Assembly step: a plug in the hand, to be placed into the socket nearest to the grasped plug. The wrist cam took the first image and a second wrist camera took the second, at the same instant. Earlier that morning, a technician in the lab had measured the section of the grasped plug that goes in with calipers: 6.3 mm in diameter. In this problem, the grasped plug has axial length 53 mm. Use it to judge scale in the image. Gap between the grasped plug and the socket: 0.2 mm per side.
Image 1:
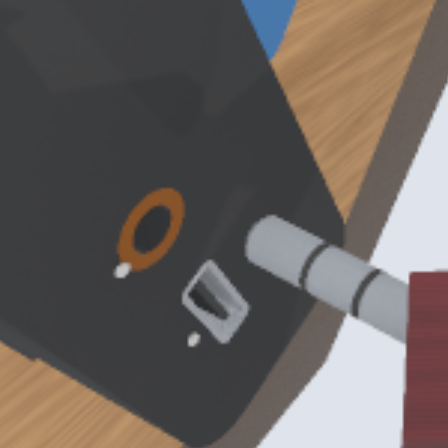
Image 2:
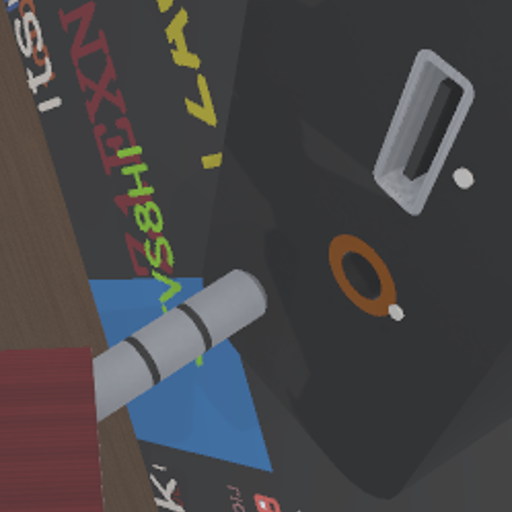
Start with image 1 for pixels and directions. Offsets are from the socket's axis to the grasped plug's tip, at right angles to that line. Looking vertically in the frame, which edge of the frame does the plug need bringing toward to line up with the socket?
The bottom edge

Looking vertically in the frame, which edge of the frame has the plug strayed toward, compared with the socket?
The top edge

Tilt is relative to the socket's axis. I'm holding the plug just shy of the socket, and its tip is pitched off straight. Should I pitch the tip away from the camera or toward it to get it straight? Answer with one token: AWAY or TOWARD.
TOWARD

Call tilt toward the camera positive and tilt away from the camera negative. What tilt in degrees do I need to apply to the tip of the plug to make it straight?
+2.1°

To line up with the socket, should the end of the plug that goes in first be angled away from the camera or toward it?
toward

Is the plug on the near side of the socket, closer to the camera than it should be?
No

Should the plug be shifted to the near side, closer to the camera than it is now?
Yes

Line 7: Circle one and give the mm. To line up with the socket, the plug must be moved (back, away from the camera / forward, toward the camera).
Forward, toward the camera, 1.8 mm
